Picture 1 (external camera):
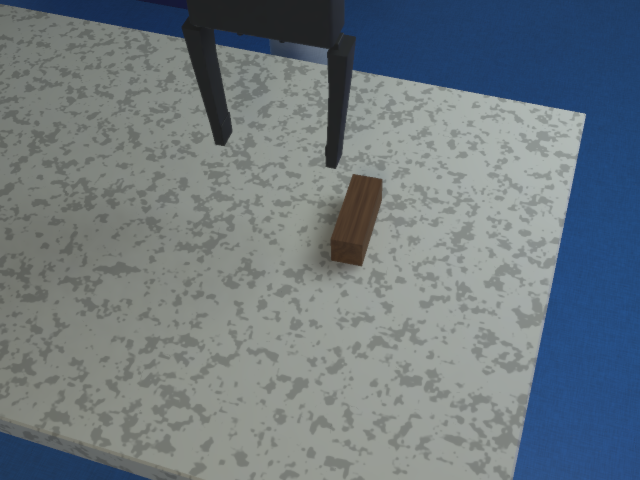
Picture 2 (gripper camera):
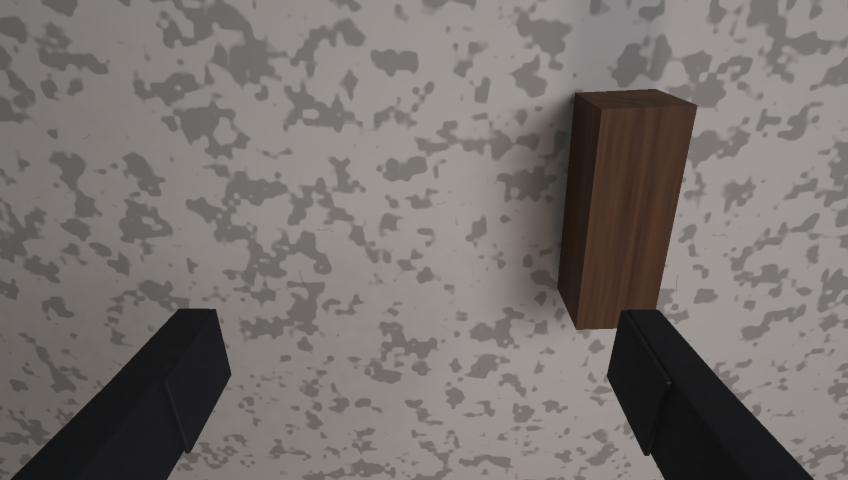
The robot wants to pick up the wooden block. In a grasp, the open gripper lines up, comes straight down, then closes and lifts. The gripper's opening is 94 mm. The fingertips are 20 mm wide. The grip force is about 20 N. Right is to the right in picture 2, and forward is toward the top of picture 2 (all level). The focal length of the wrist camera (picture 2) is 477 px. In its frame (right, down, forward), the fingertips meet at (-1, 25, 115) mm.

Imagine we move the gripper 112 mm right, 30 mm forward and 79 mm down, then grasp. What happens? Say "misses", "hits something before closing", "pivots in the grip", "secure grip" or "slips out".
hits something before closing

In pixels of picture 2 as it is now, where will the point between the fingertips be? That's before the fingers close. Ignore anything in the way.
(732, 138)

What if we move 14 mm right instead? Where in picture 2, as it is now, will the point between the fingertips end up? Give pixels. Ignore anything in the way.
(475, 343)

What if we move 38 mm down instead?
(420, 265)
